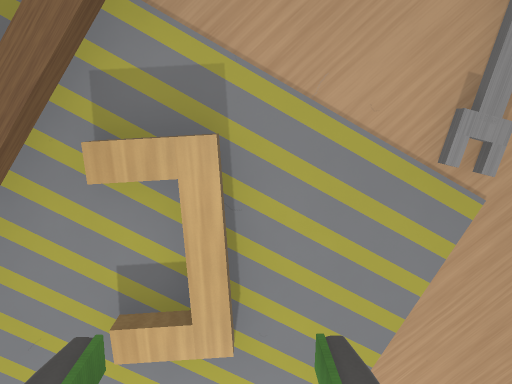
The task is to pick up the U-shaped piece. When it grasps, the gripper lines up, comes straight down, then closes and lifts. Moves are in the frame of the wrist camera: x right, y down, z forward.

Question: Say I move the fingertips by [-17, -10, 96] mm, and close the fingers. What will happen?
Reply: The fingers miss it, and close on air.

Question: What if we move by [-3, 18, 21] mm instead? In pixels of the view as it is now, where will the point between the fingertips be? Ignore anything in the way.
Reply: [210, 376]

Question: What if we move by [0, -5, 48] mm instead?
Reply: [224, 291]
